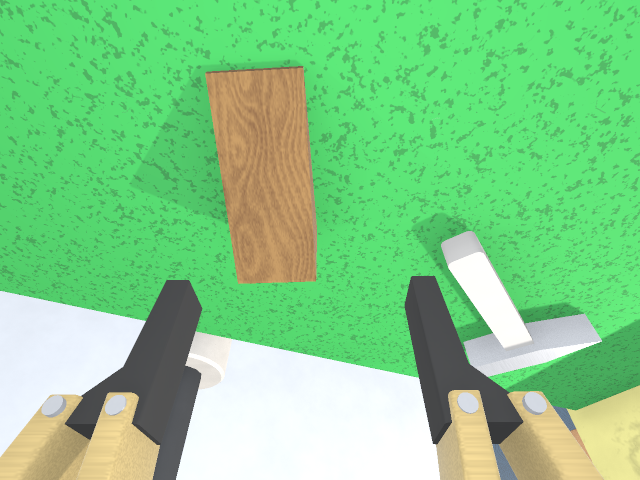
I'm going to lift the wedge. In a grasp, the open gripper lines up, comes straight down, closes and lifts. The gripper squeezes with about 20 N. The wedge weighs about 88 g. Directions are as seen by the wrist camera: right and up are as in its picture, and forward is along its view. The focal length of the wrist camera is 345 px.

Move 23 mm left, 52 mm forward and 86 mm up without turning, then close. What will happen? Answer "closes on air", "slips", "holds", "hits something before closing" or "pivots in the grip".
closes on air

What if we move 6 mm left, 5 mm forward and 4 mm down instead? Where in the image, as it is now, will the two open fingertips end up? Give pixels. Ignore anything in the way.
[184, 303] and [386, 301]

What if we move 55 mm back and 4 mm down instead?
[87, 366] and [487, 363]
